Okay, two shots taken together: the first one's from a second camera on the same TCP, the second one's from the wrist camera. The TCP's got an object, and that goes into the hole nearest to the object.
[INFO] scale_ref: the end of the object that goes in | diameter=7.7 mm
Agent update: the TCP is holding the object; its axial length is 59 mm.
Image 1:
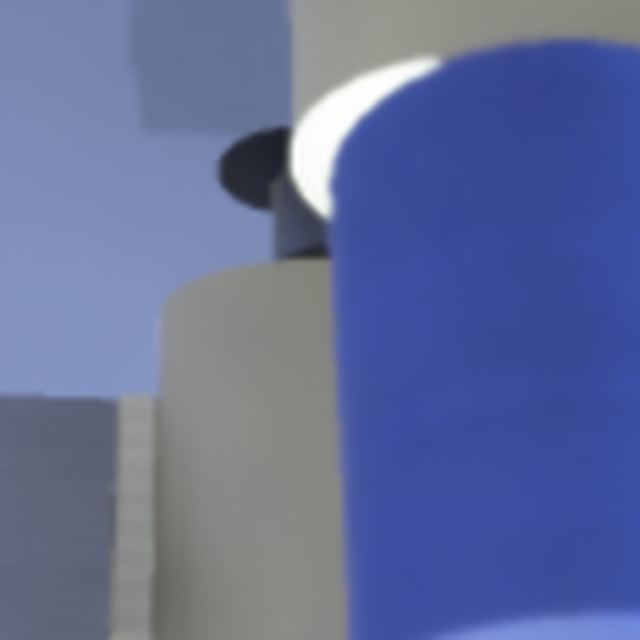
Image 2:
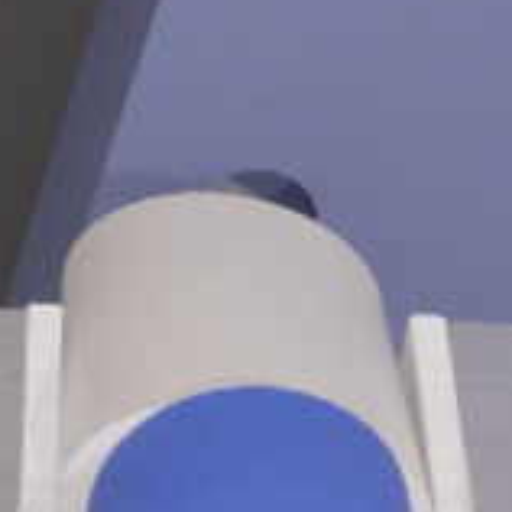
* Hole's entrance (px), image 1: (289, 171)
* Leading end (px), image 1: (336, 178)
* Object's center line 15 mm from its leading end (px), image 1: (339, 399)
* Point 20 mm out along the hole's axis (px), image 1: (291, 462)
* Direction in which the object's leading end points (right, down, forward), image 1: [0.03, -0.89, 0.45]
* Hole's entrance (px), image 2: (254, 224)
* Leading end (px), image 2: (214, 223)
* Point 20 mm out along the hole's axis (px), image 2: (276, 392)
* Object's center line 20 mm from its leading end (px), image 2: (231, 380)
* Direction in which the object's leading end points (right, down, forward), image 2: [0.03, -0.53, 0.85]
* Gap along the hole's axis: 0.3 mm
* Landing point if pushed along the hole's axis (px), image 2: (214, 221)
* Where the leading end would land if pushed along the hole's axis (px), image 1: (336, 174)
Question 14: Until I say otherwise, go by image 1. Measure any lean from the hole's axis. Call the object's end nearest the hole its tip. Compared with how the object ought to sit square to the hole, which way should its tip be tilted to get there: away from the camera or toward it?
Away from the camera
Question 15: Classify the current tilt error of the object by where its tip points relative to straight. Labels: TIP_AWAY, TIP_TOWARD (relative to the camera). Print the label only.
TIP_TOWARD
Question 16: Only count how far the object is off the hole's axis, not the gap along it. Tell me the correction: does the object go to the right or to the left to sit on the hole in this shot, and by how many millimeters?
To the left, 2.8 millimeters
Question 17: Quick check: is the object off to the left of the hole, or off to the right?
It's off to the right.
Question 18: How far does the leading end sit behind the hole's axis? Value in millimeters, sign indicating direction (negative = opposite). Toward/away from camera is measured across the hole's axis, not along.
0.4
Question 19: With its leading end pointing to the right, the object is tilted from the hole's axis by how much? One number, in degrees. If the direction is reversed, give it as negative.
0
